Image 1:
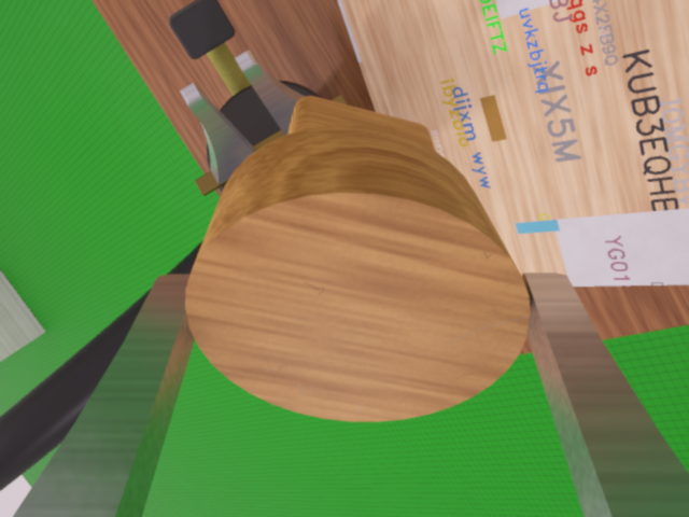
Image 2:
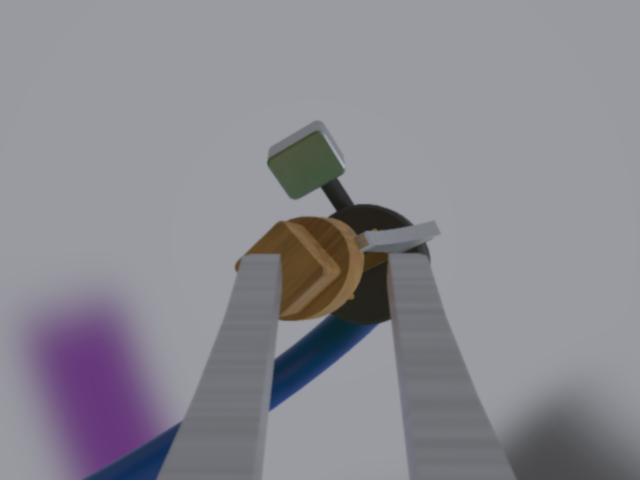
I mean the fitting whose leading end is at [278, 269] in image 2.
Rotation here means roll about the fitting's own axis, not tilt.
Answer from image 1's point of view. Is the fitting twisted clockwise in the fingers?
Yes
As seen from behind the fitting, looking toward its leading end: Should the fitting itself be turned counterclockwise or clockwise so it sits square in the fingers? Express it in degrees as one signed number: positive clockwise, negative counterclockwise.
-17
